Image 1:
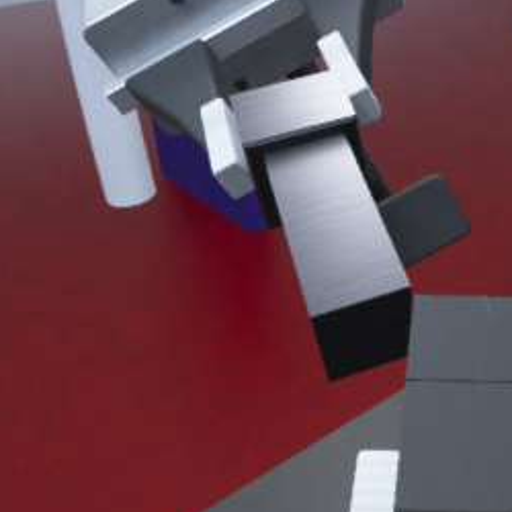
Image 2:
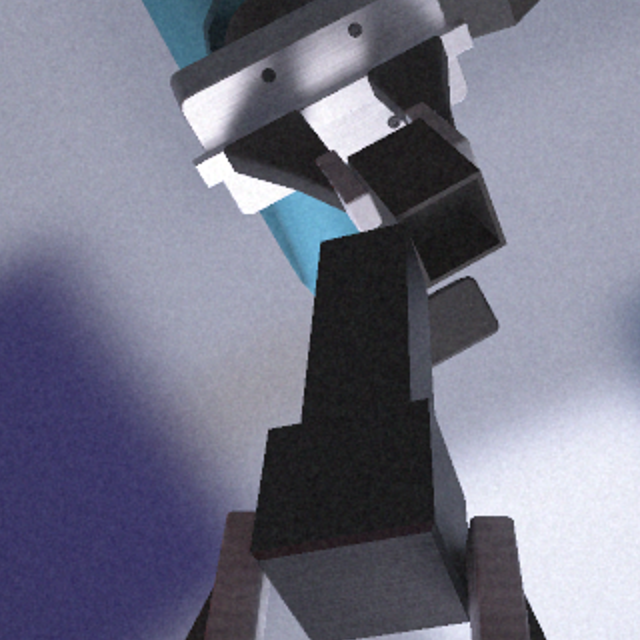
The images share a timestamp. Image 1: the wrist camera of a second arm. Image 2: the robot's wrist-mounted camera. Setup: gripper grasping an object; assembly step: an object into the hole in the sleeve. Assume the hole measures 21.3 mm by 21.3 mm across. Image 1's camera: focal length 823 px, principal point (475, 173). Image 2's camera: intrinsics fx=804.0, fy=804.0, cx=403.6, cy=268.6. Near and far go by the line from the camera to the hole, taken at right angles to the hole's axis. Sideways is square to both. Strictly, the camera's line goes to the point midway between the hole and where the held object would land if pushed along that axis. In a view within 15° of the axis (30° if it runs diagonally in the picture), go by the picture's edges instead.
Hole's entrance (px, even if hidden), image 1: (482, 343)
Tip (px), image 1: (368, 335)
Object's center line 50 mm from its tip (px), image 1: (317, 191)
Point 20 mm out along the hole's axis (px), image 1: (482, 268)
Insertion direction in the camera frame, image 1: [-0.01, 0.59, -0.80]
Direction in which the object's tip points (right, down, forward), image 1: [0.35, 0.56, -0.75]
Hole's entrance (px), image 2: (453, 231)
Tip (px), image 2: (375, 265)
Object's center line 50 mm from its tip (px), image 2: (371, 431)
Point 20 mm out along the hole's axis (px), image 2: (487, 268)
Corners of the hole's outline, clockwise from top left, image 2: (402, 219), (477, 178), (500, 242), (430, 282)
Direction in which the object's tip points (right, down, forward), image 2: [-0.02, -0.62, 0.79]
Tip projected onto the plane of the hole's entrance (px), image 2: (361, 245)
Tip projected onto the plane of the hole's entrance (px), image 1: (362, 376)

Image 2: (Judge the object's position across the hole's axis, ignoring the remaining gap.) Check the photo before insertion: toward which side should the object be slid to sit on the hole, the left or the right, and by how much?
The right, 20.0 mm

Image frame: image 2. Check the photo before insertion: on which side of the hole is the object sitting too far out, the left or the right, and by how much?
The left, 20.0 mm

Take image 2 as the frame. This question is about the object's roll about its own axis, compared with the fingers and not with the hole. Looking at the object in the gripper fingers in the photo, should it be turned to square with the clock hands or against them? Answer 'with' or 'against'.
with

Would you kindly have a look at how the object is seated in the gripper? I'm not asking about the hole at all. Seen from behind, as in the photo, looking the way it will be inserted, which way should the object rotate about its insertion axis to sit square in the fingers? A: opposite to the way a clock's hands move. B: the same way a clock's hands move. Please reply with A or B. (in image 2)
B

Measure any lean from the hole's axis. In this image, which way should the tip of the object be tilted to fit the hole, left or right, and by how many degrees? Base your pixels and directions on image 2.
Left, 21 degrees

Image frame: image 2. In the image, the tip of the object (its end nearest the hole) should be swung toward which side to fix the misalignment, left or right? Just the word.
left

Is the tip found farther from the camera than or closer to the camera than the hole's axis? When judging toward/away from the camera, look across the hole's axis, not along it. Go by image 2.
Closer

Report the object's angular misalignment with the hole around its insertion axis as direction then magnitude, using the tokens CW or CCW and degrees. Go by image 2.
CW 5

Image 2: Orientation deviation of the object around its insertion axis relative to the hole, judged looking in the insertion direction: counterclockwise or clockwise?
clockwise
